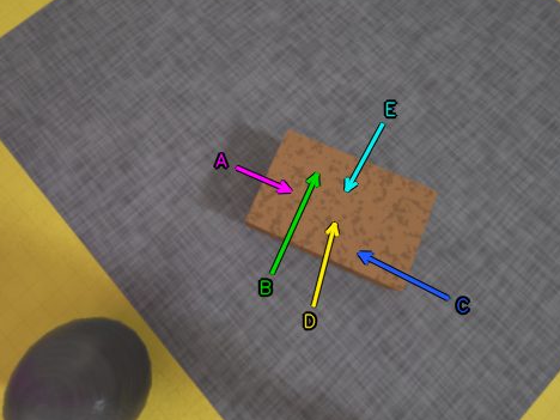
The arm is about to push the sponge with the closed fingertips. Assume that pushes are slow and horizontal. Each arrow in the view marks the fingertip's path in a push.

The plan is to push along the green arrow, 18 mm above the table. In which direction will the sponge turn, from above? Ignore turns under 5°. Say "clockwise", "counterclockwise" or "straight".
clockwise
